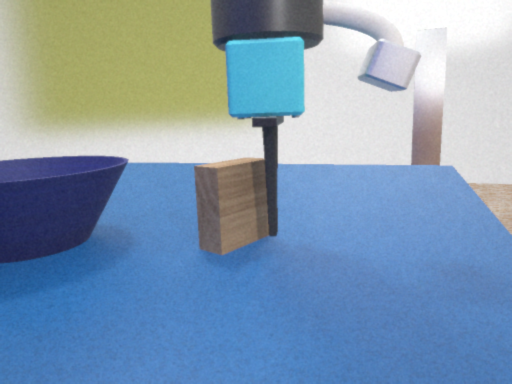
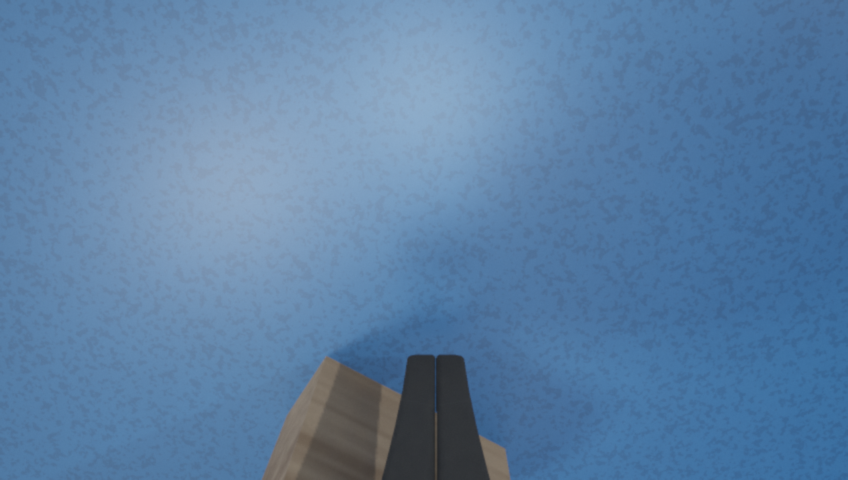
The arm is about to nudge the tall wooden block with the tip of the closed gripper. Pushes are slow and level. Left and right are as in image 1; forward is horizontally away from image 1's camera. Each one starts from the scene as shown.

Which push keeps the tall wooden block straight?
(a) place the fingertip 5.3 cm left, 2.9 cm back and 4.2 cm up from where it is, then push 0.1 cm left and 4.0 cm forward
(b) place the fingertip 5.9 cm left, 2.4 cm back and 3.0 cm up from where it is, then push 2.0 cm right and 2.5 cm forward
(b)
